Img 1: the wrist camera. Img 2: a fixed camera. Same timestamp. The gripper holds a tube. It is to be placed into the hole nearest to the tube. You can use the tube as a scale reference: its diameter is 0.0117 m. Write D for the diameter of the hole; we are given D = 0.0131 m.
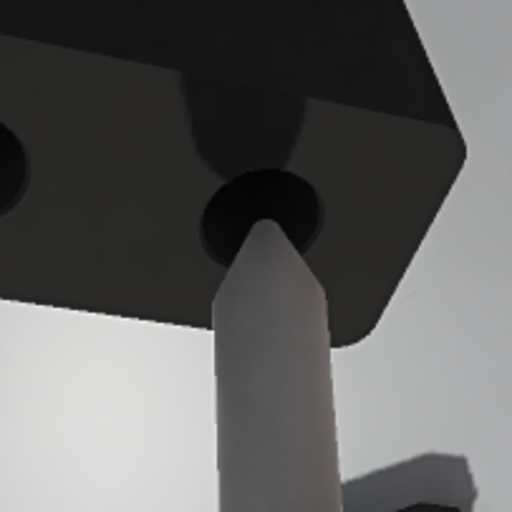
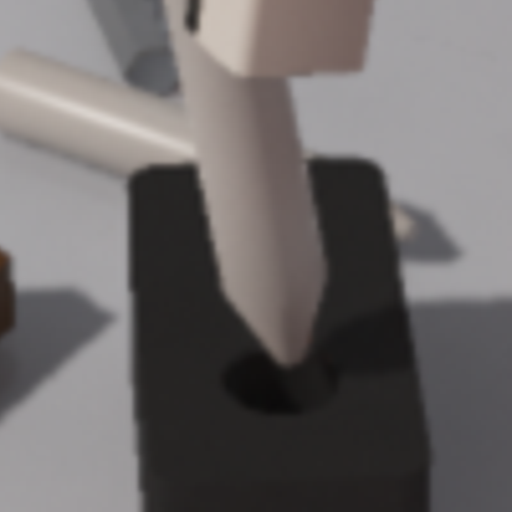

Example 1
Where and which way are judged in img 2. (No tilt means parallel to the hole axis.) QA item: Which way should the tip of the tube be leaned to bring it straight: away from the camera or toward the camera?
The tip should be leaned 4° away from the camera.
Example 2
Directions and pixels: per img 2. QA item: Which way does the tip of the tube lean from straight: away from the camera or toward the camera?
The tip leans 4° toward the camera.
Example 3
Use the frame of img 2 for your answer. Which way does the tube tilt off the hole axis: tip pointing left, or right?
Right
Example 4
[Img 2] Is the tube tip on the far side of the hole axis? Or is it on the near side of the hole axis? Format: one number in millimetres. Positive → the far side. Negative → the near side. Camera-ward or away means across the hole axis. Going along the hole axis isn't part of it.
0.5
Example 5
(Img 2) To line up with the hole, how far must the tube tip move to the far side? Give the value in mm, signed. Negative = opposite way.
-0.5
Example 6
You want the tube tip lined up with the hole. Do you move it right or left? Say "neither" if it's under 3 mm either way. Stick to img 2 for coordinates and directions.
neither
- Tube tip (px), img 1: (265, 229)
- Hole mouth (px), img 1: (261, 222)
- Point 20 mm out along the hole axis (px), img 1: (295, 347)
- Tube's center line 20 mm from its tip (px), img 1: (273, 376)
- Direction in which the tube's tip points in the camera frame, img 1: [0.00, -0.87, 0.50]
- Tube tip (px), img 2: (290, 358)
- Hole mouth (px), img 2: (282, 378)
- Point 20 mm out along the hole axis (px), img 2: (282, 233)
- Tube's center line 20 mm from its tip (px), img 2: (260, 208)
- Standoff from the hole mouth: 2.5 mm
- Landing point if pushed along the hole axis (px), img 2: (290, 376)
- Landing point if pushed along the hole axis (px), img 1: (261, 214)
